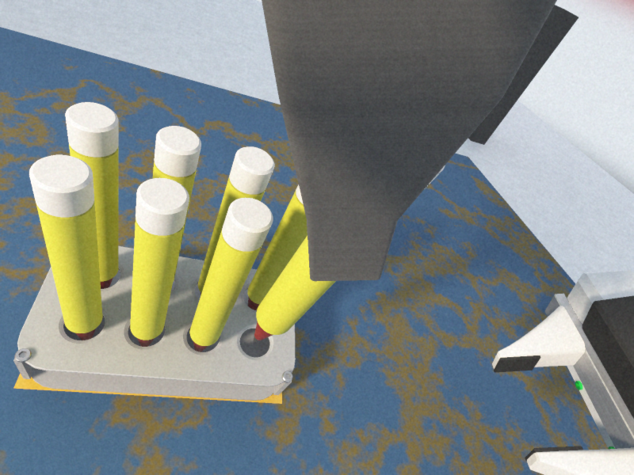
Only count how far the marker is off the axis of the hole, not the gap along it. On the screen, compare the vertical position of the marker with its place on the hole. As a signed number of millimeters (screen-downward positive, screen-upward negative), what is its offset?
+16 mm
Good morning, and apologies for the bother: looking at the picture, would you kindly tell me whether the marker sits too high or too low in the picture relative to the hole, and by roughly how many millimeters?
Too low, by 16 mm
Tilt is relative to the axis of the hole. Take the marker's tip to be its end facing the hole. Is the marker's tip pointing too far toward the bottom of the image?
No
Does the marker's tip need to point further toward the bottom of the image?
Yes
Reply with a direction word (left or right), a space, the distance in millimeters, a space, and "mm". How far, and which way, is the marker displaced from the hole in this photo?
left 8 mm
